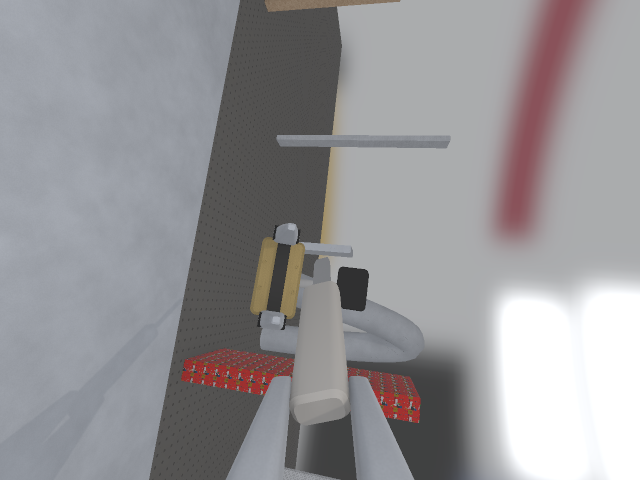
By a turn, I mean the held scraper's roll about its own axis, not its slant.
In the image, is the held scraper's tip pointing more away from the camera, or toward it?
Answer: Away
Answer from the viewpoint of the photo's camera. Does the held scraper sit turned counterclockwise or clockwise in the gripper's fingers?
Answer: Counterclockwise
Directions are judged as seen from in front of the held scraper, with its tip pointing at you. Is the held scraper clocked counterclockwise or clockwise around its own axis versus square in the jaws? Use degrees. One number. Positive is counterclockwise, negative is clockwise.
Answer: -16
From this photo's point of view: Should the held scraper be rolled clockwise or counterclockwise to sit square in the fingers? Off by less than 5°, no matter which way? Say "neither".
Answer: Clockwise
